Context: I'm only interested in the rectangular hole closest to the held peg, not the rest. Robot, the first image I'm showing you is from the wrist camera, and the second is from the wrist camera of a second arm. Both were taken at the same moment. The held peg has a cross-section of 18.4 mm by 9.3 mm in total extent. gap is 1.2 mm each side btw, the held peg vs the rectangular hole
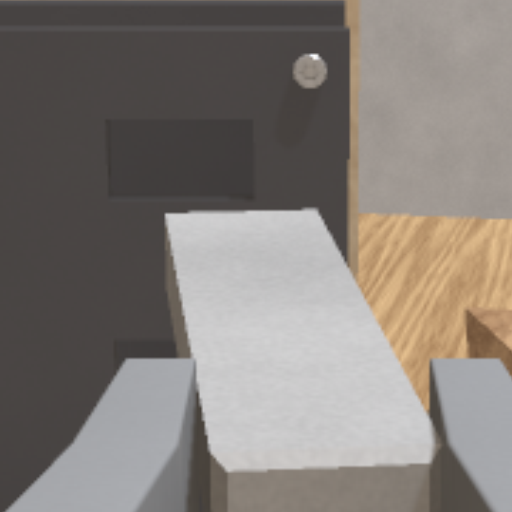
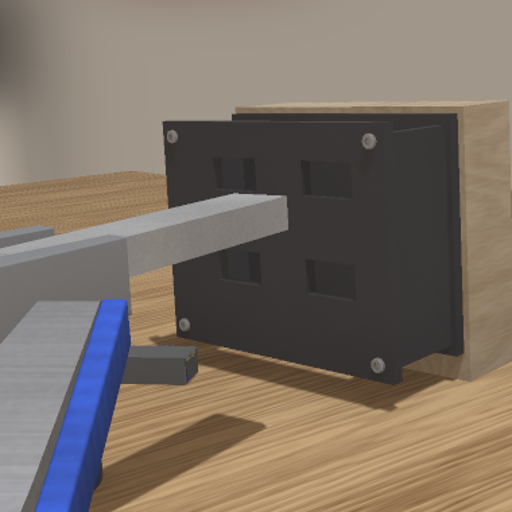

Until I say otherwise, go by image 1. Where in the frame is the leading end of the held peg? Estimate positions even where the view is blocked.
(240, 246)

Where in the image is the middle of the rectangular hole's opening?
(180, 160)

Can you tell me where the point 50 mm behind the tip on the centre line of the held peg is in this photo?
(281, 368)

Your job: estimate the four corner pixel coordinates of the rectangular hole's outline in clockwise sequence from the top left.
(105, 118), (253, 118), (254, 200), (108, 200)

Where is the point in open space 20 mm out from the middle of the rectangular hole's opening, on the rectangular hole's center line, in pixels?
(170, 188)

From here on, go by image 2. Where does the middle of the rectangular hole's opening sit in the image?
(325, 179)

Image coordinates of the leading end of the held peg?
(263, 210)

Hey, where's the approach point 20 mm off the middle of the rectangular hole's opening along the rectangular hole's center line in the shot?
(282, 187)

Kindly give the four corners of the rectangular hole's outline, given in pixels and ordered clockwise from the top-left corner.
(300, 160), (350, 162), (352, 200), (302, 196)

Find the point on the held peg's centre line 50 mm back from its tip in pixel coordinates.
(137, 244)

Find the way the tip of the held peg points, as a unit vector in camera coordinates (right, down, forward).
[0.58, -0.15, 0.80]

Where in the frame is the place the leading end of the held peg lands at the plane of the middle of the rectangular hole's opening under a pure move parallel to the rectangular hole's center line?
(350, 192)

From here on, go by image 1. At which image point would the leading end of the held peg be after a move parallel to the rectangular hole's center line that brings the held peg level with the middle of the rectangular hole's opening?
(250, 184)

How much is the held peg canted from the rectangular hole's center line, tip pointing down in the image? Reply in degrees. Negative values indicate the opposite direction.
-0.6

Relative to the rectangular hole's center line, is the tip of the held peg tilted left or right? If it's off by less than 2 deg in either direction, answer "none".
Left

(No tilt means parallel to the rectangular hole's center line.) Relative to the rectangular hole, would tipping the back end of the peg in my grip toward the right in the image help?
No

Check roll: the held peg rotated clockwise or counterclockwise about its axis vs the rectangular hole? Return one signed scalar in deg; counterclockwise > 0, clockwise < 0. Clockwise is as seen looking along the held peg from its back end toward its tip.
0.0

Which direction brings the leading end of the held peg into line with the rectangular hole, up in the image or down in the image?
Up

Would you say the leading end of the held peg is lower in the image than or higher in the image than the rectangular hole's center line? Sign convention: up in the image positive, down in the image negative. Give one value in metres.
-0.003
